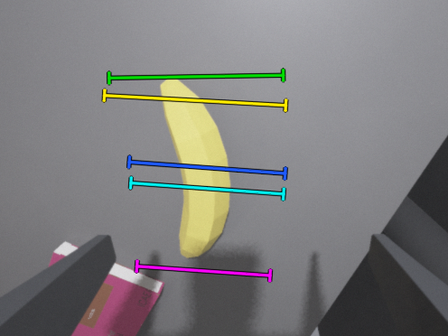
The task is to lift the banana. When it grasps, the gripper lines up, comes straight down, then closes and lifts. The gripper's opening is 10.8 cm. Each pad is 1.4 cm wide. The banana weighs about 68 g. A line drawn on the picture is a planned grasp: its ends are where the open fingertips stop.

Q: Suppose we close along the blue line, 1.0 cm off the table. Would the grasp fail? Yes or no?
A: No
